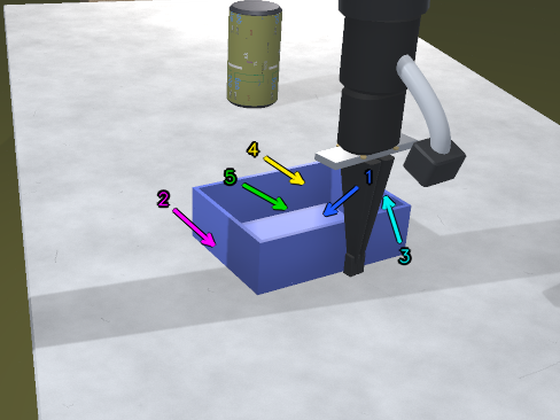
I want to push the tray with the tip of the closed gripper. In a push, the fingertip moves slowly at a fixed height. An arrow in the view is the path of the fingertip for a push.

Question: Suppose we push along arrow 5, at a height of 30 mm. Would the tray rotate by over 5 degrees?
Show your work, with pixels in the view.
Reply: The push goes from (244, 185) to (284, 207).
In the view, it goes mostly right.
The center of mass is at (297, 228). Projected to the push's height, it's at (298, 215).
The push's line passes through the center of mass.
Pushing right, through the center of mass, slides it with almost no turn.
Answer: No
